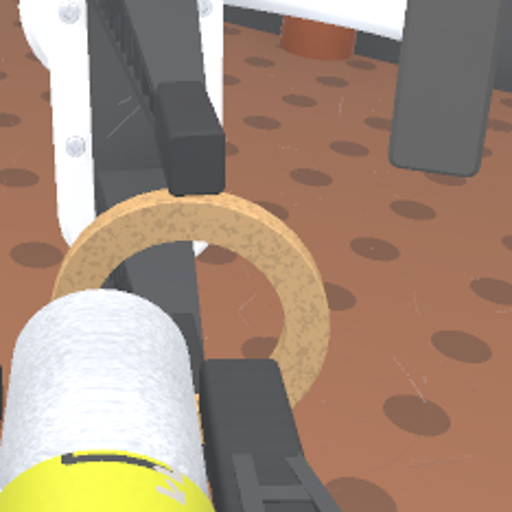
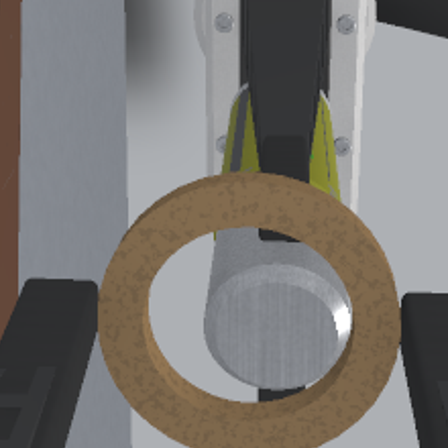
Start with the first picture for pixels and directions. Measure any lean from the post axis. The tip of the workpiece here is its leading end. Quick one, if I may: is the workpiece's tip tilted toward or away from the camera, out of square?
Toward
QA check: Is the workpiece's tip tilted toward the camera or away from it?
The tip is tilted 2° toward the camera.
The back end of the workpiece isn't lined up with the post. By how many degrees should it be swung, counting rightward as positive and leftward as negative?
-6°
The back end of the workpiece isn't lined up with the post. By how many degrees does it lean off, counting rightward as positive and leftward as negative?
+6°
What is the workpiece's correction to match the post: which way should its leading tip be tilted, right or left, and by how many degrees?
Right, 6 degrees
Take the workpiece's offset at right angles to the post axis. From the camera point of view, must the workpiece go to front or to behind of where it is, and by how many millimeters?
To front, 4.6 mm
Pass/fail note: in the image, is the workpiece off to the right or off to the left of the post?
Off to the right
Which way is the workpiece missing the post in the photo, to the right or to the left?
It's missing it to the right.
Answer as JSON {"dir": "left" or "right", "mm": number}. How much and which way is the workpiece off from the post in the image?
{"dir": "right", "mm": 12.0}
